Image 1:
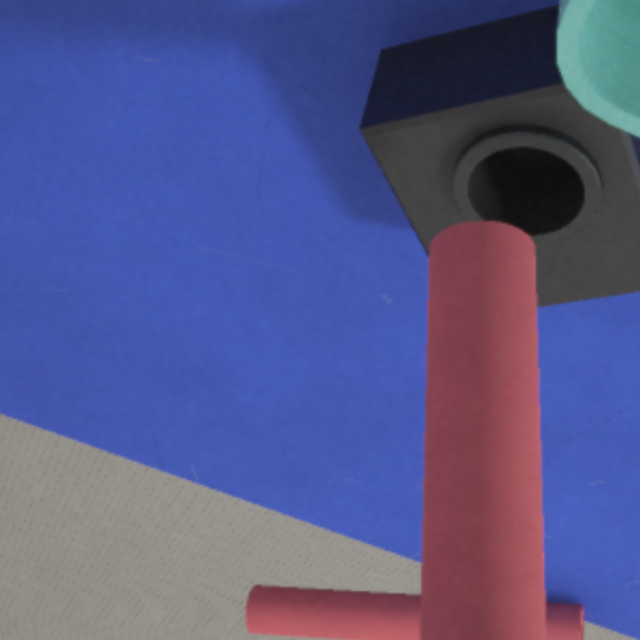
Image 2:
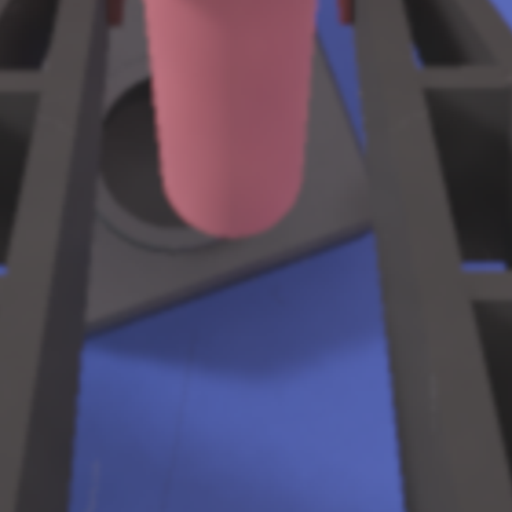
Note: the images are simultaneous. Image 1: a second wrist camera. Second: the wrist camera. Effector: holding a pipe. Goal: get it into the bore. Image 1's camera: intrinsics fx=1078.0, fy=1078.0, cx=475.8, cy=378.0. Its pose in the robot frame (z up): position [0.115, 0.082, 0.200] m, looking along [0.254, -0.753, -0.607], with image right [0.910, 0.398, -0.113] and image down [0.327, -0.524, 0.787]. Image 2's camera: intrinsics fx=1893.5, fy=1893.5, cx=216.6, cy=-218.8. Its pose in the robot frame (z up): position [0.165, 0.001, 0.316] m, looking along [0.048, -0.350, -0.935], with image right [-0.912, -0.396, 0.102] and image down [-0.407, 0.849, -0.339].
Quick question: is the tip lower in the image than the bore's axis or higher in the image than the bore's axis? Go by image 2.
Lower
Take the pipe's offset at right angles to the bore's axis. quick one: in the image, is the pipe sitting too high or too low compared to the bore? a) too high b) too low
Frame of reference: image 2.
b
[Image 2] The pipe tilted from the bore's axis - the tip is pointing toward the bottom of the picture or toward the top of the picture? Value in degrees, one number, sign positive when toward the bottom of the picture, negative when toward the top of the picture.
+11
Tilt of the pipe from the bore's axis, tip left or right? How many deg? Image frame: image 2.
6 deg right
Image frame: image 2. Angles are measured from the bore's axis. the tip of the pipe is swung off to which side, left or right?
right
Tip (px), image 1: x=482, y=251
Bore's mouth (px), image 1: x=526, y=193
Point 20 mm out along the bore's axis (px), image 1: x=516, y=272
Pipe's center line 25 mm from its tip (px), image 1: x=482, y=384
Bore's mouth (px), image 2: x=174, y=149
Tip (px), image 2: x=232, y=169
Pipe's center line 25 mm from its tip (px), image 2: x=231, y=97
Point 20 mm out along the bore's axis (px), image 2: x=186, y=125
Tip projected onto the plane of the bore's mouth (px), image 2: x=215, y=191
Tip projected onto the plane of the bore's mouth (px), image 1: x=495, y=167
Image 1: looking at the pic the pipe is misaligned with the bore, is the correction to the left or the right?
to the right
